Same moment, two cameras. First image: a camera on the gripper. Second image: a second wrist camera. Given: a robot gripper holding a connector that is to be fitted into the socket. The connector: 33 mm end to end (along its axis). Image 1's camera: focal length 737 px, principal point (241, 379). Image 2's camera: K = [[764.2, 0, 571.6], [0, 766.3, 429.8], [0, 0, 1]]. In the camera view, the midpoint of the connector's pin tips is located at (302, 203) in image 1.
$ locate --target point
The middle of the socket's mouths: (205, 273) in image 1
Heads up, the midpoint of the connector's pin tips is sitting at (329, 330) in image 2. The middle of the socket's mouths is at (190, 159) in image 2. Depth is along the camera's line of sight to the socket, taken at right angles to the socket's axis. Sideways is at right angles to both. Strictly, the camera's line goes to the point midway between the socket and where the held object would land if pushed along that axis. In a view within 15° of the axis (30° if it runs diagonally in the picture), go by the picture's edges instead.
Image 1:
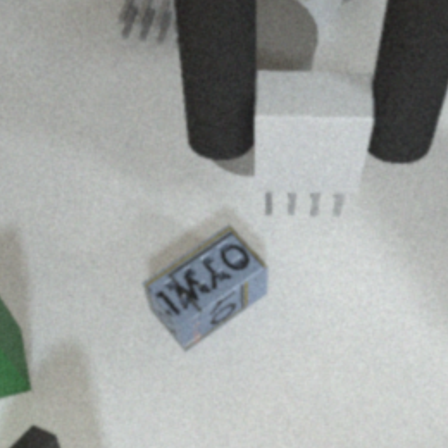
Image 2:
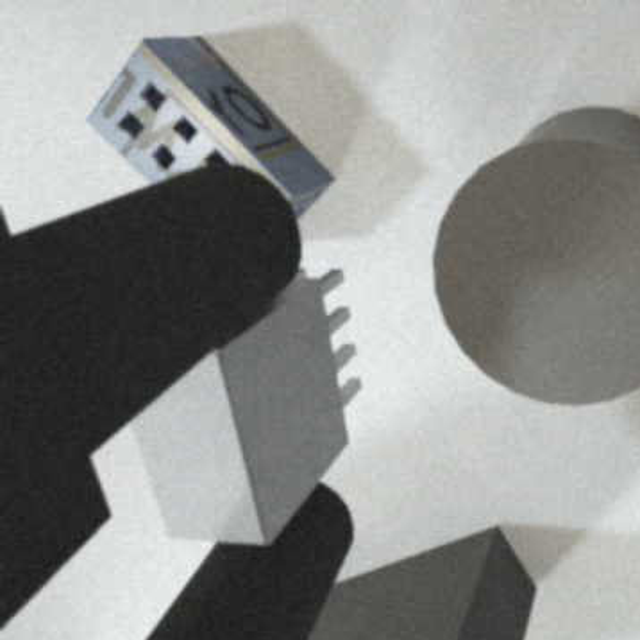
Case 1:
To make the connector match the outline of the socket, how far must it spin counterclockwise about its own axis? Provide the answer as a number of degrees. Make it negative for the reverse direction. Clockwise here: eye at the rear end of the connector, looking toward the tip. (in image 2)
40.5

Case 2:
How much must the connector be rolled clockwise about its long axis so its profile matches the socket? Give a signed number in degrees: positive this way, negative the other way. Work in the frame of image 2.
-40.5

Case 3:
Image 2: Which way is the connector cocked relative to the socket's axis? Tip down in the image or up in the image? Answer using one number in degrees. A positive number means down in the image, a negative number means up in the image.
0.0

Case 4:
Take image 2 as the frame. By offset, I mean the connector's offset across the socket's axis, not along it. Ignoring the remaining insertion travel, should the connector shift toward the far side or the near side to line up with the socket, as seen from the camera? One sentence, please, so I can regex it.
It should shift toward the far side.
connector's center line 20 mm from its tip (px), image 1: (308, 143)
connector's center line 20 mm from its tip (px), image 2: (257, 393)
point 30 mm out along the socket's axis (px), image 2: (11, 210)
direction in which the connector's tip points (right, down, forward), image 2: [0.12, -0.47, 0.88]
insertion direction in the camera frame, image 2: [0.12, -0.47, 0.88]
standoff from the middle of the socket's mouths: 0.0037 m
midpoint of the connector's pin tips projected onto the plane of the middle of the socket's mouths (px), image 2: (340, 320)
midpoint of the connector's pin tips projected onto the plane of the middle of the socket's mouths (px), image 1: (301, 213)
